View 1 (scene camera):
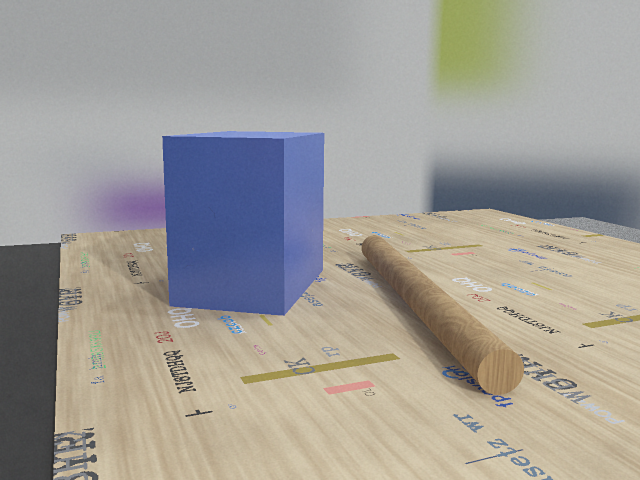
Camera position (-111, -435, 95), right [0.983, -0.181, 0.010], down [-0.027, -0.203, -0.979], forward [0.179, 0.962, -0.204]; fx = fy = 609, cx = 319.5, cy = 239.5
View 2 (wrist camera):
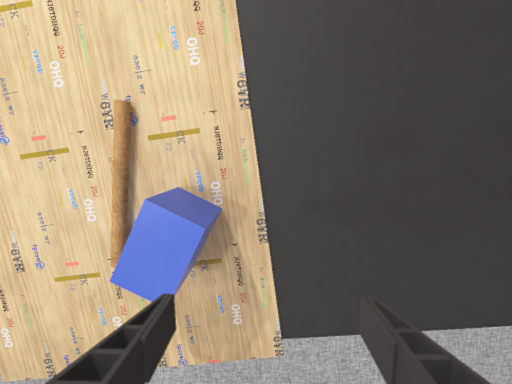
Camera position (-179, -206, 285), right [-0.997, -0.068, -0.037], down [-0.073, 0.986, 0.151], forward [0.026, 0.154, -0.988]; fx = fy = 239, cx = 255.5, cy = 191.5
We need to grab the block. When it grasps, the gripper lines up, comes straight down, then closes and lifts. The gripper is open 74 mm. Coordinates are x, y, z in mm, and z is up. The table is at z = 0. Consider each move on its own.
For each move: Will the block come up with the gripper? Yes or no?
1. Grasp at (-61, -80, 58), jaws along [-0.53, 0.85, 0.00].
No
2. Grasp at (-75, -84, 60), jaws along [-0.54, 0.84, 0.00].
No
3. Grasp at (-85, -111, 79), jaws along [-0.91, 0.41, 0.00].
Yes
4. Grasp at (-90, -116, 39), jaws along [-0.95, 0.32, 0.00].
Yes
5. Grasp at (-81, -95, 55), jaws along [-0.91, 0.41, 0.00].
Yes
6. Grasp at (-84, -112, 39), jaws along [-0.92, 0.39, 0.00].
Yes
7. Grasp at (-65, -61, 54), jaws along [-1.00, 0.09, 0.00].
No
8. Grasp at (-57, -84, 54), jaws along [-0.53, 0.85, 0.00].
No
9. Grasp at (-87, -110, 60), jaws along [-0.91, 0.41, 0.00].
Yes
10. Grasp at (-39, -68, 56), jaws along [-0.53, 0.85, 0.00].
No
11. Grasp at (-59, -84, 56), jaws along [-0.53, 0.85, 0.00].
No
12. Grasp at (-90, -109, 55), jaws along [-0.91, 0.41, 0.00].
Yes
